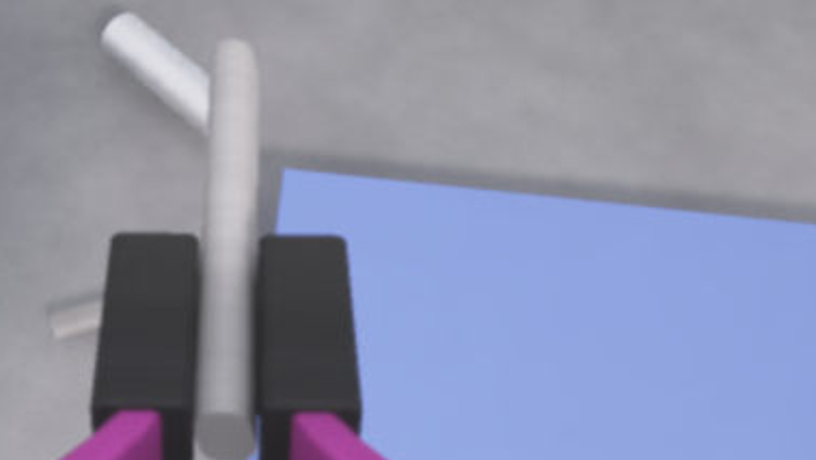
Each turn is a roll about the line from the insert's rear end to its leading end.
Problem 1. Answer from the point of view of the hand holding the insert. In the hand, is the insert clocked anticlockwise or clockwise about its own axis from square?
anticlockwise
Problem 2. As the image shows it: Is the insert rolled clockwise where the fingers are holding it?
no
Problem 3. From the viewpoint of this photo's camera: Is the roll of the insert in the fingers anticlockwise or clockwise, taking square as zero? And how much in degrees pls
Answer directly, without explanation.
10 degrees anticlockwise
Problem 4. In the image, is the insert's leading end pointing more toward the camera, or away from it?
away
